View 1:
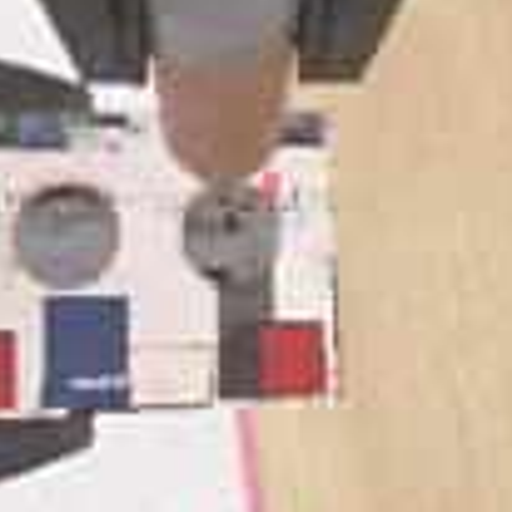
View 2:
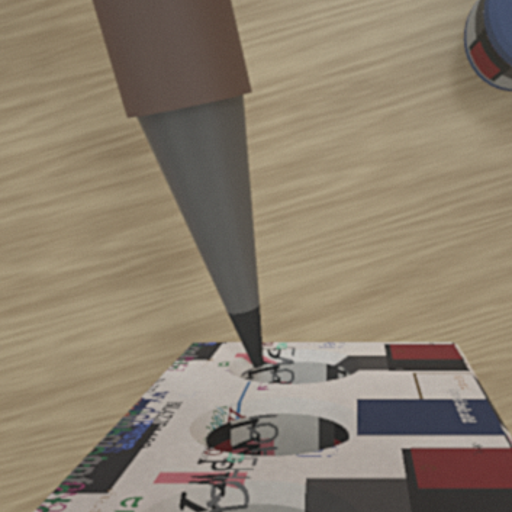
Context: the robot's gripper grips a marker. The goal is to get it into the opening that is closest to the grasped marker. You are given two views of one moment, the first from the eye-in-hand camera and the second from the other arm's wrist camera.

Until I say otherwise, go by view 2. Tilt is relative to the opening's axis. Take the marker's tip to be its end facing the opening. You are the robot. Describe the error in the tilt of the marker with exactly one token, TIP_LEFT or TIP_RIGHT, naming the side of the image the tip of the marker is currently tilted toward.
TIP_RIGHT
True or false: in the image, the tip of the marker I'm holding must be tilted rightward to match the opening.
False
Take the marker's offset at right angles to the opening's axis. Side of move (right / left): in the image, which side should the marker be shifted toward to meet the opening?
Right
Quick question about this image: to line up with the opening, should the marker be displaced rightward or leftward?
It should be displaced rightward.
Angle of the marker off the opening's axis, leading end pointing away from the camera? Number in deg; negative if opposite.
7
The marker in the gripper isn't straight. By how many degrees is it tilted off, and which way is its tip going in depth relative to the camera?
7°, tip away from the camera
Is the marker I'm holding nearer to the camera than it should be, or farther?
It's nearer than it should be.
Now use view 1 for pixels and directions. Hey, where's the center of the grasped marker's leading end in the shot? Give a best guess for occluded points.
(222, 198)
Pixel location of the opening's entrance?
(234, 232)
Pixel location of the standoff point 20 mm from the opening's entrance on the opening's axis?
(254, 224)
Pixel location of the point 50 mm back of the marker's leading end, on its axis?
(222, 98)
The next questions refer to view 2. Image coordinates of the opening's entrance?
(295, 365)
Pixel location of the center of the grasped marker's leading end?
(258, 365)
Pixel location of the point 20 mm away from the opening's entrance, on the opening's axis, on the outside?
(292, 237)
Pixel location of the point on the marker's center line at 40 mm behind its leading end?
(188, 97)
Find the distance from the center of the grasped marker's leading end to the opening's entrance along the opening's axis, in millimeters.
0.4 mm
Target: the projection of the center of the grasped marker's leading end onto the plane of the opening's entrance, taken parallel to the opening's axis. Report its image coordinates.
(258, 368)
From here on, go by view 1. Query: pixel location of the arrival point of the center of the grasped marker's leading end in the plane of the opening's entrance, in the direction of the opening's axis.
(222, 199)
